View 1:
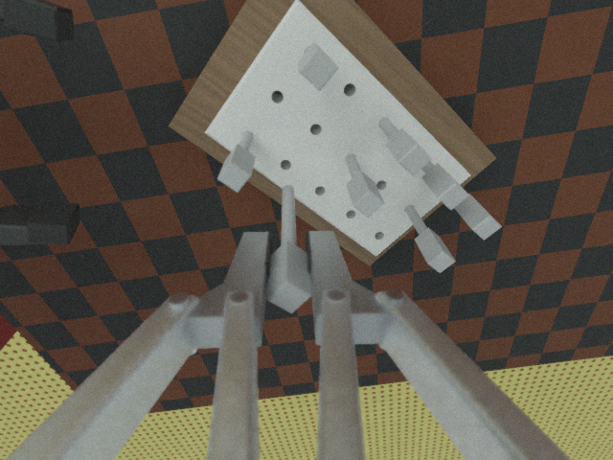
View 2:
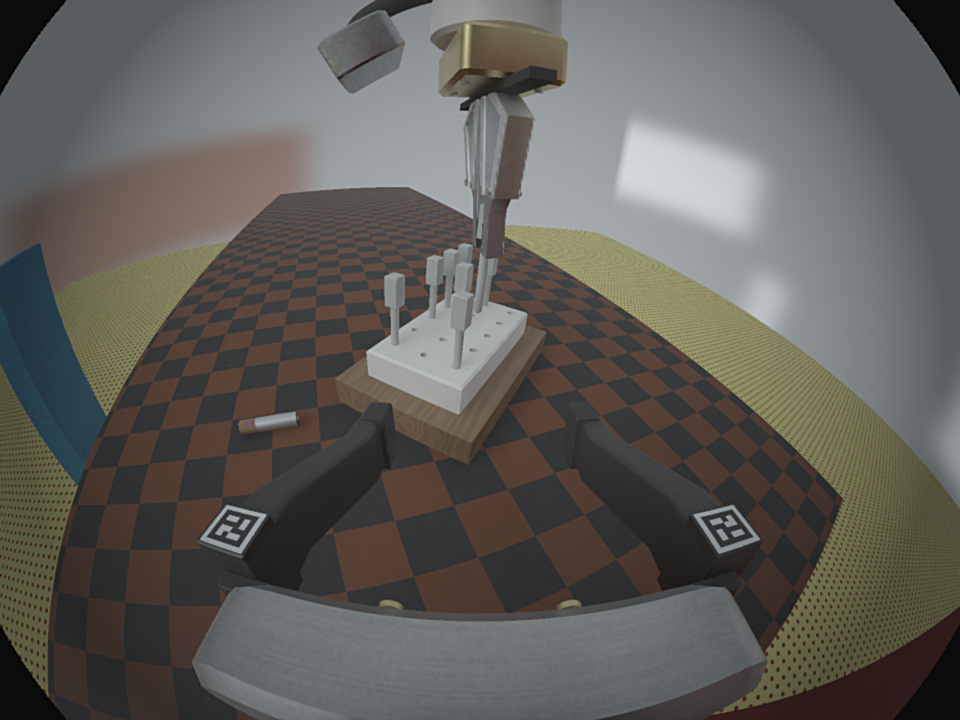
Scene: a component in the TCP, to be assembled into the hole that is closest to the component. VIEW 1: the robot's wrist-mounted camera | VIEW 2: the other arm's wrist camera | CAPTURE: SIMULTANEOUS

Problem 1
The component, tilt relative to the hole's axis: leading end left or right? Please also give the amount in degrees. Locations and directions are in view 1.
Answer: 0°
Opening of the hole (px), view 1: [285, 165]
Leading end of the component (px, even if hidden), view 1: [288, 189]
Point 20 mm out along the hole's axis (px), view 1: [285, 180]
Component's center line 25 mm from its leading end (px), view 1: [288, 216]
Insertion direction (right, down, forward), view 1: [-0.04, -0.55, 0.83]
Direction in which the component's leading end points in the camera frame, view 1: [-0.05, -0.55, 0.83]
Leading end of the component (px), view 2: [477, 312]
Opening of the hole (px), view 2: [473, 350]
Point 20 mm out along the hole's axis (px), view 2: [476, 325]
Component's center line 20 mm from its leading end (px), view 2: [480, 284]
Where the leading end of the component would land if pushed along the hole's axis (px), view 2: [472, 349]
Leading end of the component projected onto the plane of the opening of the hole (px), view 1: [288, 165]
